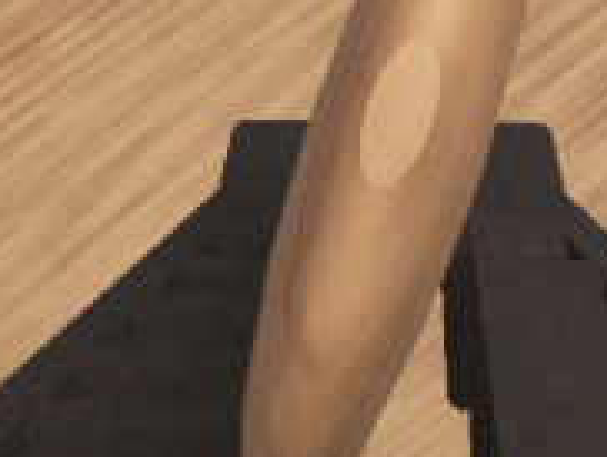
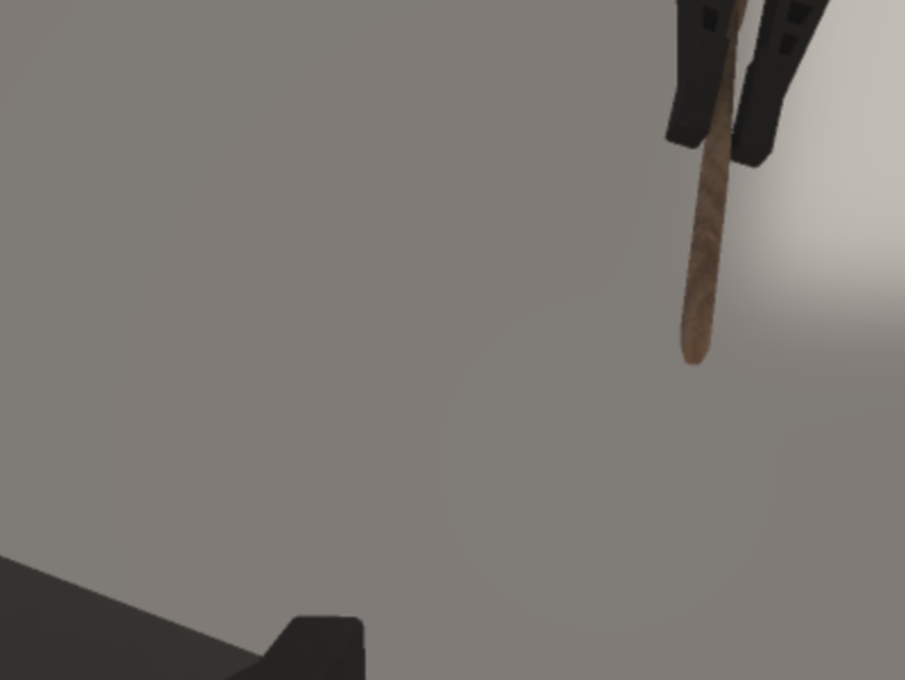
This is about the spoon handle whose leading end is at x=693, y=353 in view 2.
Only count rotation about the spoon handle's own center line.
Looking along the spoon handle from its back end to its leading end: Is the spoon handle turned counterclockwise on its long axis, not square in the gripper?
No
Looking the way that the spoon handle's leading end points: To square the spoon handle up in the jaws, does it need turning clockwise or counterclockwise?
Counterclockwise
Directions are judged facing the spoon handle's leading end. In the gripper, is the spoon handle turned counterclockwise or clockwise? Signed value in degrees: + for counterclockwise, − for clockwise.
+18
